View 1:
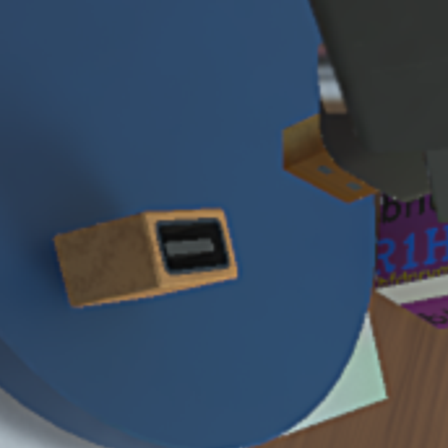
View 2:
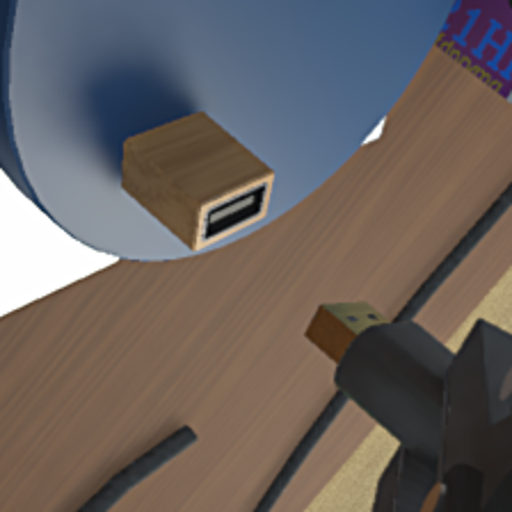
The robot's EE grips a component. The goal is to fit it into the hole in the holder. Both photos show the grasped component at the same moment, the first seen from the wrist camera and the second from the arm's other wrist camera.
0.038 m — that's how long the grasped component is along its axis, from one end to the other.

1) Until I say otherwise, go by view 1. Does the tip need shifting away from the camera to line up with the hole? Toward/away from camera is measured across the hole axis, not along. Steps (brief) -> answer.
View 1: tip at [315, 168], hole at [194, 245]
View 2: tip at [335, 317], hole at [235, 211]
Let g be the gap along the axis, d the offset away from view 1's camera, and s the offset downward in view 1
s ≈ -6.0 mm
In view 1 it looks 16.9 mm out along the axis: 0.75 g + 0.66 d + 0.02 s = 16.9
In view 2 it looks 2.2 mm across the axis (down is positive): -0.84 d + 0.54 s = 2.2
Solving: g = 28.4 mm, d = -6.5 mm
=> Yes

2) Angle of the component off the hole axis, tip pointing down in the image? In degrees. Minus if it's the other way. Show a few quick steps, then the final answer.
Tip at [315, 168]
10 mm back along its center line: [375, 142]
If it were straight, that would be at [381, 150]
The difference has a component of 9.0 px up in the image
At about 8.41 px/mm, that's 9.0 / 8.41 = 1.1 mm
Its back end leans asin(1.1 / 10) = 6° that way, so its tip points down in the image
=> 6

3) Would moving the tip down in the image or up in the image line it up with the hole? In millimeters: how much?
6.0 mm down

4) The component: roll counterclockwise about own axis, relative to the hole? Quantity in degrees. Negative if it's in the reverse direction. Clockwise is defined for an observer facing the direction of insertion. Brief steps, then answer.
Across its tip, its midline runs from [315, 188] to [315, 148]
Matched to the hole, that would run from [322, 190] to [308, 146]
So it's rolled about 25° clockwise
=> -25

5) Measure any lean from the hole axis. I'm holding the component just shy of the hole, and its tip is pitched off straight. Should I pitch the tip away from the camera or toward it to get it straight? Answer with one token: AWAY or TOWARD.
TOWARD

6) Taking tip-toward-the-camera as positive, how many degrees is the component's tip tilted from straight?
-3 degrees
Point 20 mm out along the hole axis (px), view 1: [304, 218]
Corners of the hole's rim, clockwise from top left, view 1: [157, 225], [218, 221], [228, 264], [168, 271]
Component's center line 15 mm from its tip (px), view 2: [405, 377]
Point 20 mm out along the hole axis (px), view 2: [321, 286]
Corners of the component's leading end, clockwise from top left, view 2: [319, 303], [365, 300], [349, 330], [302, 335]
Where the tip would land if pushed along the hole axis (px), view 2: [204, 204]
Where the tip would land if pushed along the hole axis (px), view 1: [148, 212]
